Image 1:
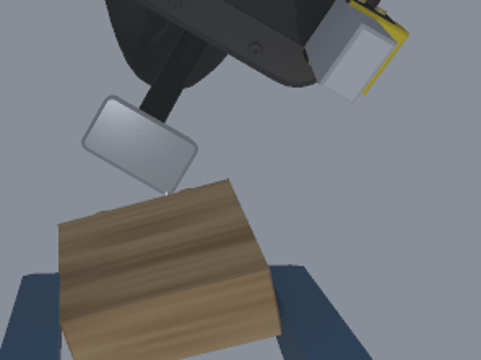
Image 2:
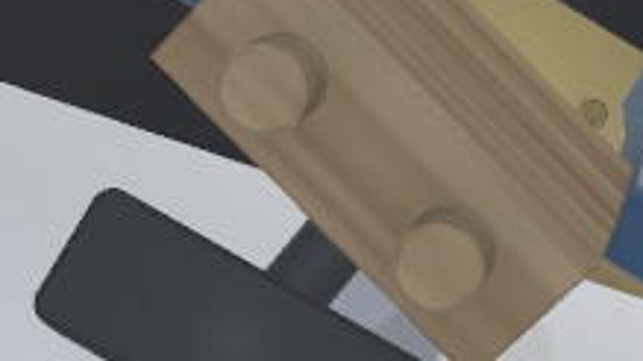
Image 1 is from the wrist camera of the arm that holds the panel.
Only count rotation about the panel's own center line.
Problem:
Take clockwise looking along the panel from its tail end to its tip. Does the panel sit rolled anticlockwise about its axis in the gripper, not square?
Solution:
Yes
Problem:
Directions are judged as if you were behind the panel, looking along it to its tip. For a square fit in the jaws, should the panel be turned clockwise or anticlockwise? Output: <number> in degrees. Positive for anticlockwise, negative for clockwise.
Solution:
-14
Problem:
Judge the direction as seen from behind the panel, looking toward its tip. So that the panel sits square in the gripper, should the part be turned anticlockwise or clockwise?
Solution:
Clockwise
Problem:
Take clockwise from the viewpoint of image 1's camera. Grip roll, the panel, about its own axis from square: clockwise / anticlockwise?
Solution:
Anticlockwise
